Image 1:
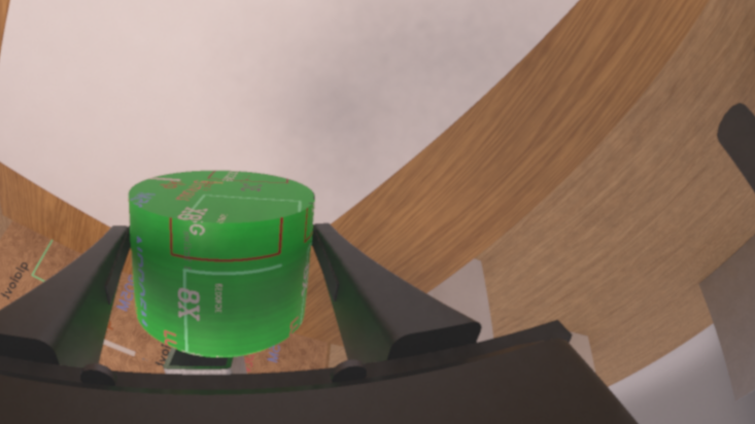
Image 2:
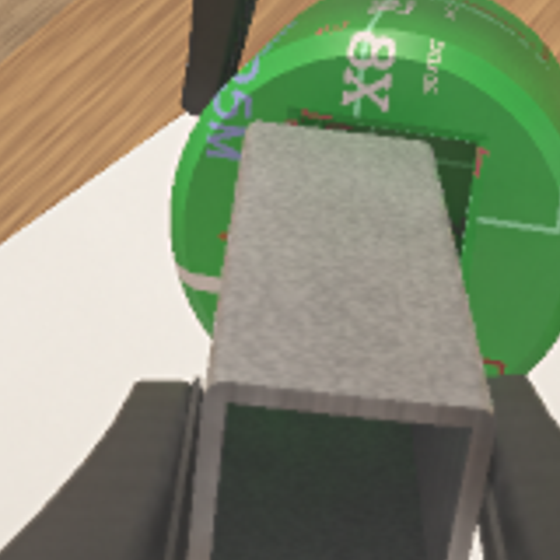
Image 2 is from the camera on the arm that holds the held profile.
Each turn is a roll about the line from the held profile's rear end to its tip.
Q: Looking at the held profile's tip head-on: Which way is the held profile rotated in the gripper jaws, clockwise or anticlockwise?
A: anticlockwise
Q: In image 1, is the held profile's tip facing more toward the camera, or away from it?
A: toward
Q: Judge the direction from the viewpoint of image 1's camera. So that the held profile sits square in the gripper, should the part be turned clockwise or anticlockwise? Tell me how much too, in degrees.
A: 8 degrees clockwise
